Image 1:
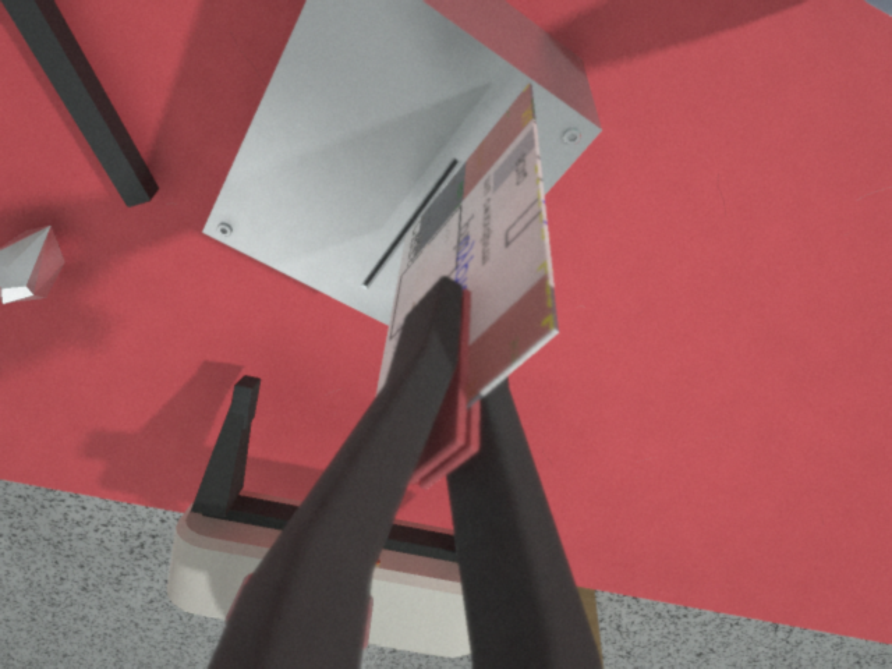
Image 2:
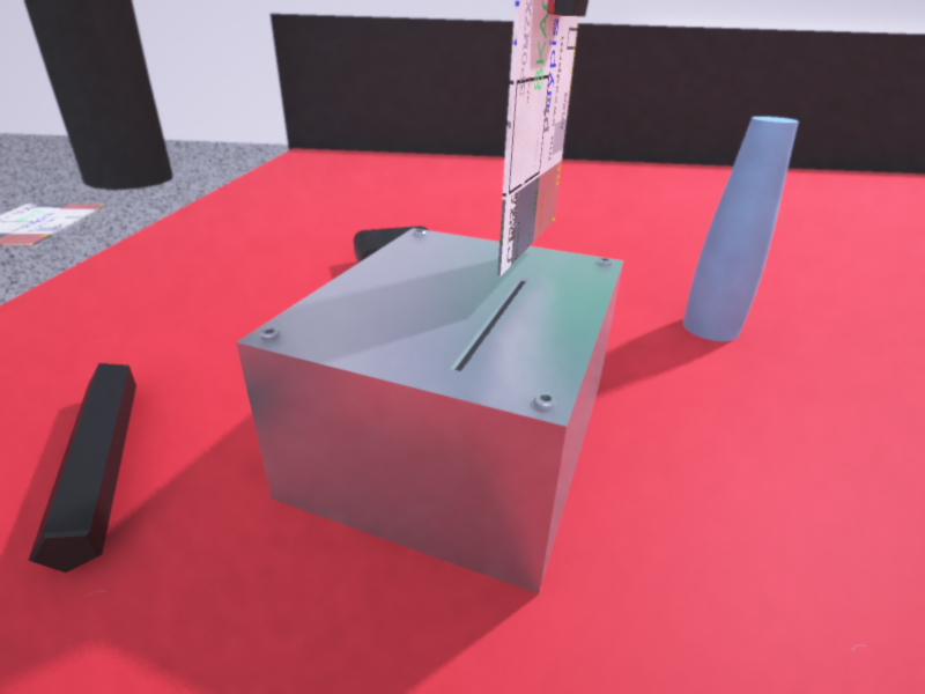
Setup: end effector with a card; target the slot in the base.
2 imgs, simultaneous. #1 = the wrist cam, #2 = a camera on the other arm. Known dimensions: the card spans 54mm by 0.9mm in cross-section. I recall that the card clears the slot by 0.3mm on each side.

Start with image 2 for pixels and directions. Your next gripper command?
Turn the card 2.2° counterclockwise, as seen from its rear end. Shift the card 7.8 mm left and 30.3 mm toward the camera. Then push it straight in.
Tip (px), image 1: x=462, y=167
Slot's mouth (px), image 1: x=406, y=229
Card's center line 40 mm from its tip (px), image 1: x=455, y=258
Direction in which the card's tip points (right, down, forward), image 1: [0.06, -0.68, 0.73]
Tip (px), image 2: x=529, y=245
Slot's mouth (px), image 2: x=495, y=316
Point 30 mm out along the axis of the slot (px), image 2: x=503, y=202
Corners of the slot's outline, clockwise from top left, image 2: x=520, y=279, x=525, y=280, x=461, y=367, x=455, y=366
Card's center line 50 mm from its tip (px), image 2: x=547, y=54
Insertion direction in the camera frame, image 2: [-0.03, 0.86, 0.51]
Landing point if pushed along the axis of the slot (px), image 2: x=526, y=274
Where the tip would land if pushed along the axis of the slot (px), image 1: x=464, y=150
